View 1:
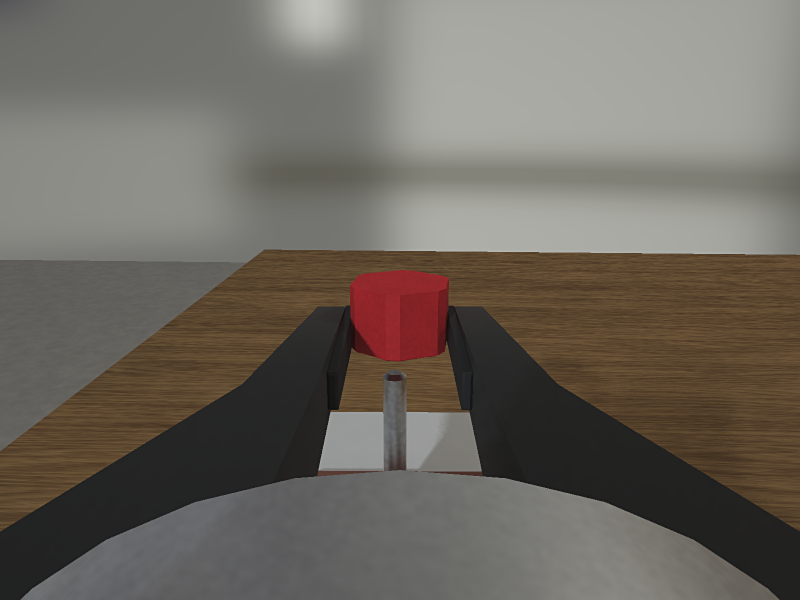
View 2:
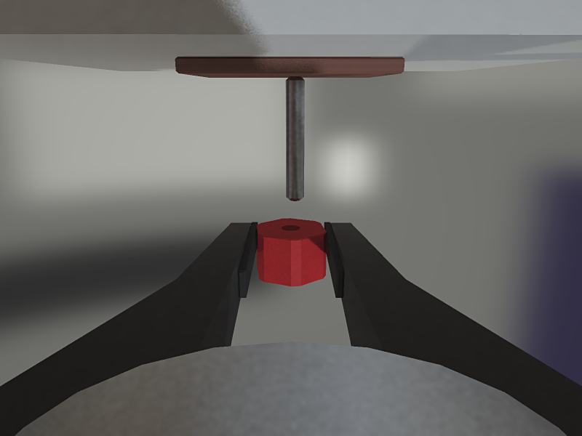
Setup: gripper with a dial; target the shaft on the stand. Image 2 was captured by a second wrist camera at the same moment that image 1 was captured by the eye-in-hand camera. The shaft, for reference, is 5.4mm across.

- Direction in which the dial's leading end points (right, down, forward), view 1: [0.00, 0.96, 0.27]
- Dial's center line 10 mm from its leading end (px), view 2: (290, 259)
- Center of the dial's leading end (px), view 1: (400, 343)
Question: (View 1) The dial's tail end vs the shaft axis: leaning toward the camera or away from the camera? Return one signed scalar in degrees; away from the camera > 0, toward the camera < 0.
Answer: 0
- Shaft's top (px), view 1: (394, 372)
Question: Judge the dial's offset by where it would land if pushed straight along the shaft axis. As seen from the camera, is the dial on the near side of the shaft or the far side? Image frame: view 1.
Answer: near
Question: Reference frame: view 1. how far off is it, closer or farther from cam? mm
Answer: closer, 2.8 mm
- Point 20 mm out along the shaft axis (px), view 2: (294, 262)
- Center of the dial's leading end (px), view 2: (290, 227)
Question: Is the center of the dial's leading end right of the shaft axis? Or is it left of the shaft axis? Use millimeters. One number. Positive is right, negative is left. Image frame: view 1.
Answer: 1.3
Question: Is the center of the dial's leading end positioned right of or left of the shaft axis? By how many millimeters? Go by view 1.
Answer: 1.3 mm right
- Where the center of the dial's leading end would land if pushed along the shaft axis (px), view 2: (290, 202)
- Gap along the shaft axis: 7.9 mm
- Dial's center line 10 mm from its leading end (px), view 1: (400, 299)
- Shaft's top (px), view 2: (294, 199)
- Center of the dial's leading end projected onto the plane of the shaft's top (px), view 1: (400, 377)
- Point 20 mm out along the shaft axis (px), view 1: (394, 286)
